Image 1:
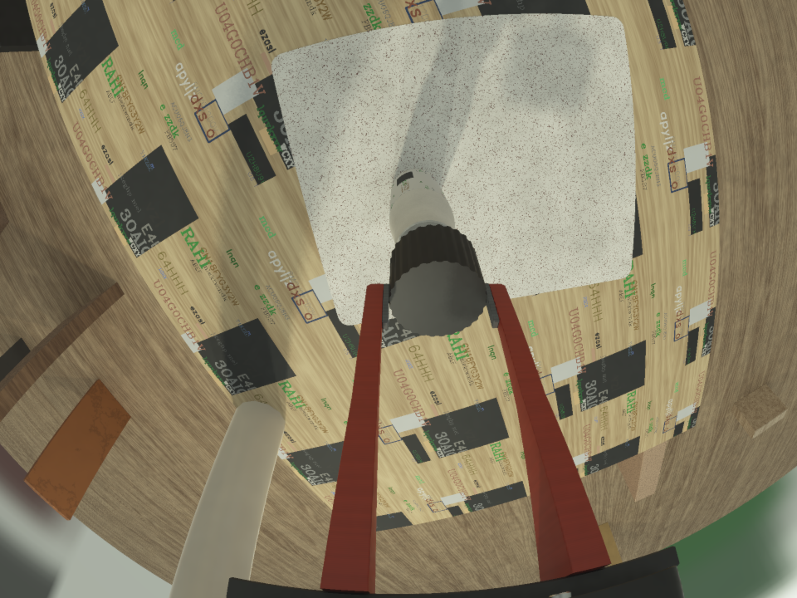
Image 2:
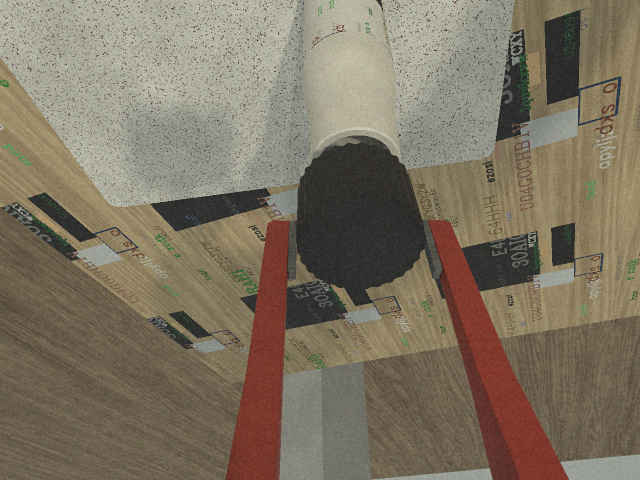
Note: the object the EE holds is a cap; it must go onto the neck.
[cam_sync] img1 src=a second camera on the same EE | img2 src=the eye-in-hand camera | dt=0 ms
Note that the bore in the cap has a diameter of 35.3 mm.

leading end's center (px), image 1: (433, 262)
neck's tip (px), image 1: (428, 253)
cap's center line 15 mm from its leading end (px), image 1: (436, 282)
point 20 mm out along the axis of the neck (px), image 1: (431, 269)
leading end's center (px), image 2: (354, 192)
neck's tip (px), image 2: (355, 164)
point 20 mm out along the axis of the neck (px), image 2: (358, 204)
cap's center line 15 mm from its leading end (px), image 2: (357, 218)
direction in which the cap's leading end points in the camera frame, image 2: [0.00, -0.64, 0.77]
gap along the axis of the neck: 13.7 mm
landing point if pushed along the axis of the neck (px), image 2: (352, 166)
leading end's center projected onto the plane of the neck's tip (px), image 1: (430, 251)
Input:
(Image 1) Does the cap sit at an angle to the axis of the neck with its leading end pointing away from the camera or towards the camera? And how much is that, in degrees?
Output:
11° towards
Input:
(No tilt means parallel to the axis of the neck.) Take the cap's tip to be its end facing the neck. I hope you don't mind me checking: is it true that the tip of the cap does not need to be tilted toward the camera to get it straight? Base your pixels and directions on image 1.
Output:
Yes
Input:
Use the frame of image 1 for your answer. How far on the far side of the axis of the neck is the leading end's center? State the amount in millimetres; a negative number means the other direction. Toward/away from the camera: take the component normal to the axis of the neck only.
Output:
-0.5
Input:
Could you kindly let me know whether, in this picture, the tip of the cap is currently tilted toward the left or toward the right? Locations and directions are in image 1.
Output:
The tip is tilted toward the right.
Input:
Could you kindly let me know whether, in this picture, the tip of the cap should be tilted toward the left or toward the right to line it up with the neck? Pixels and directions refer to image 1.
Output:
The tip should be tilted toward the left.
